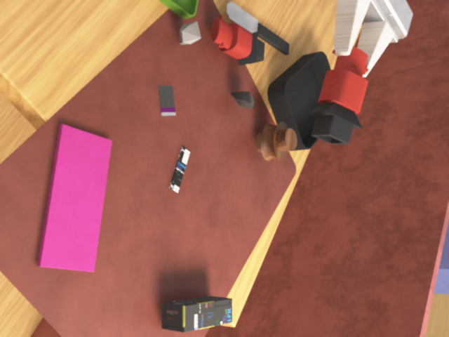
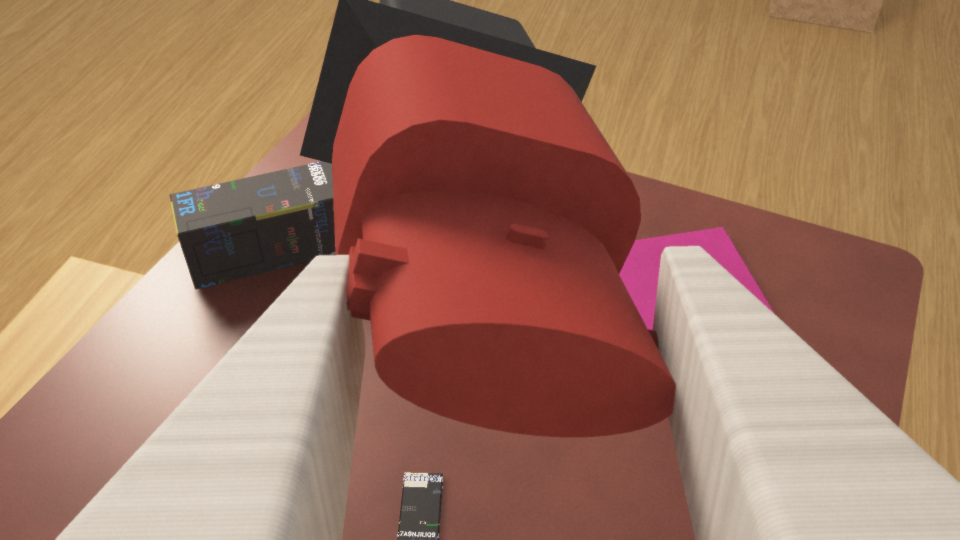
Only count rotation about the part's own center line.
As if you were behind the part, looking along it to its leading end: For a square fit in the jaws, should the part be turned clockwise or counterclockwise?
Counterclockwise
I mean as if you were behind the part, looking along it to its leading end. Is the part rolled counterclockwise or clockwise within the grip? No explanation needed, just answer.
Clockwise
